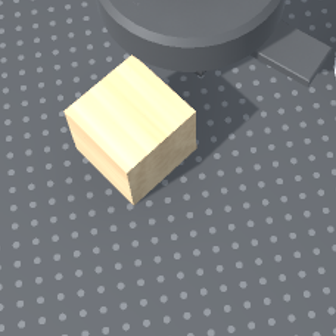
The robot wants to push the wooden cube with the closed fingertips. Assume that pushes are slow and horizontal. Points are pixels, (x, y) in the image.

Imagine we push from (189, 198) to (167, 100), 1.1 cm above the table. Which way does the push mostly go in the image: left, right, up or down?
up

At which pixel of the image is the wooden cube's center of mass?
(133, 130)

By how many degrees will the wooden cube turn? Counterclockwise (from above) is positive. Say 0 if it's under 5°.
48
